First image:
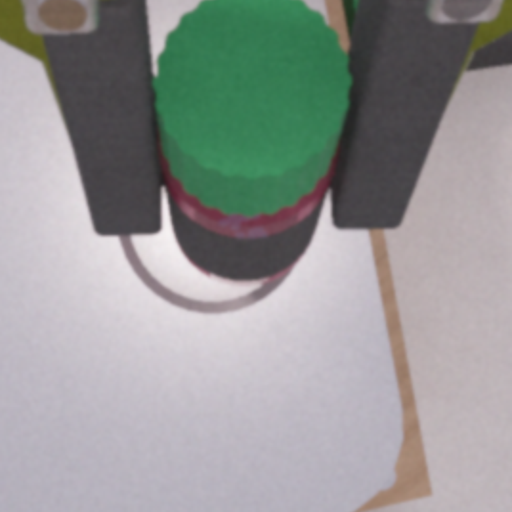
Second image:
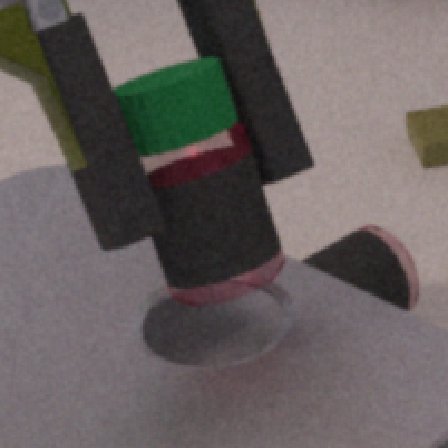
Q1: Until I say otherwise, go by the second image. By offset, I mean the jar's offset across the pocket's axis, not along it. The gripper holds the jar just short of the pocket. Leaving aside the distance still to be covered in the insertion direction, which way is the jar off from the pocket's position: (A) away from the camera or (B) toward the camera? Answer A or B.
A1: A
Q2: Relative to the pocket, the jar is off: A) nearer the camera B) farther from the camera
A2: B
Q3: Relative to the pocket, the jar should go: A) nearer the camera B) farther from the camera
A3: A
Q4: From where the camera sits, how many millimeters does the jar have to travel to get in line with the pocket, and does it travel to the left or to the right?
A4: 4.4 mm, to the left
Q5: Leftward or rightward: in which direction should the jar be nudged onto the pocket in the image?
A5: Leftward
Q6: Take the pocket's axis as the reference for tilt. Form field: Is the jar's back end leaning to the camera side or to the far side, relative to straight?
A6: The back end leans 19° to the far side.
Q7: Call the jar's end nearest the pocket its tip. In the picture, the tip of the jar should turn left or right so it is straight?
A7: left
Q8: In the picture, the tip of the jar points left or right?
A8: right
